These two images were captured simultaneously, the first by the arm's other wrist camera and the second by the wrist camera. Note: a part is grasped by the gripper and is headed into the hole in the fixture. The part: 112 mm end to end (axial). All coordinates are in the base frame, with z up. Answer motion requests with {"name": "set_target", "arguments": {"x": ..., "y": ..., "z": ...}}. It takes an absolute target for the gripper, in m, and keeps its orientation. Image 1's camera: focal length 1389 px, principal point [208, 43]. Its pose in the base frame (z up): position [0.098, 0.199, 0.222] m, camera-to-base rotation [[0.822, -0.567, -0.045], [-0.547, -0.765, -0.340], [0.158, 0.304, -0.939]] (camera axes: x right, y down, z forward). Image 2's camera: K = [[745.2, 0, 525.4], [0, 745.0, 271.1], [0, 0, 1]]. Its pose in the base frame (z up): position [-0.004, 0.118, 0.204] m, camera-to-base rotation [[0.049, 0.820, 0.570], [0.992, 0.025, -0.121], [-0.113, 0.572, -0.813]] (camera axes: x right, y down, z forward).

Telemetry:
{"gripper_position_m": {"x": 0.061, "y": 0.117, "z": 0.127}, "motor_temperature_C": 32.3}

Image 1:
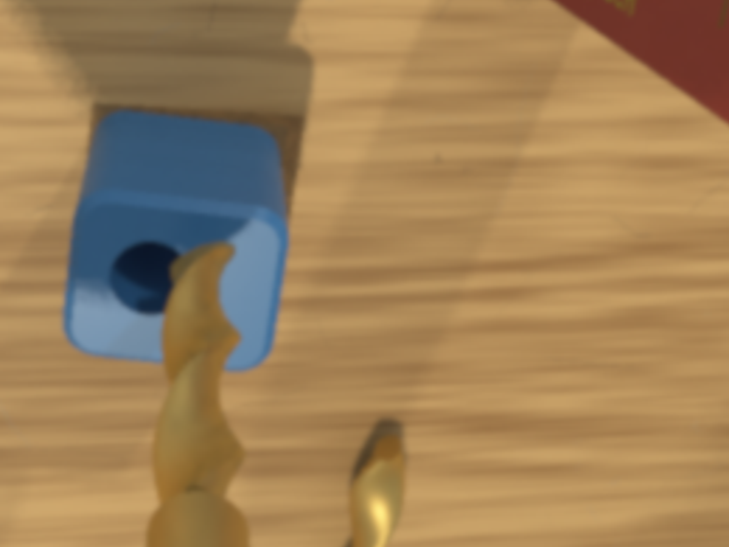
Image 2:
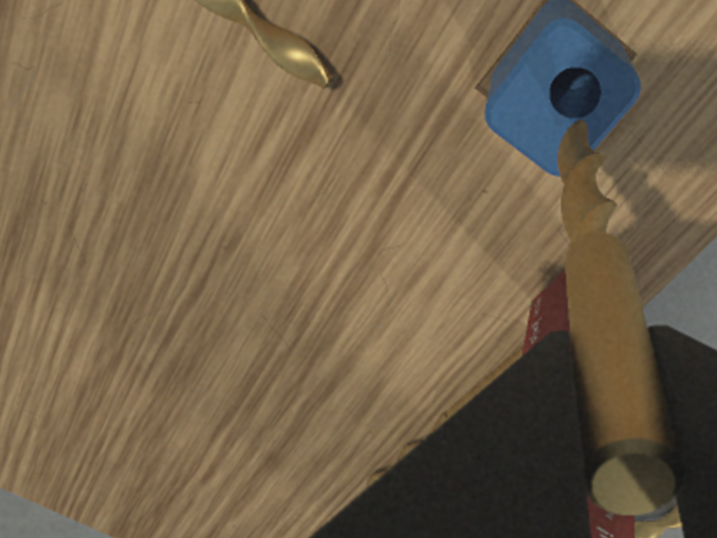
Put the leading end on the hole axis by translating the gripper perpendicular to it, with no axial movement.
{"name": "set_target", "arguments": {"x": 0.051, "y": 0.117, "z": 0.126}}

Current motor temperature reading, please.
32.3 C
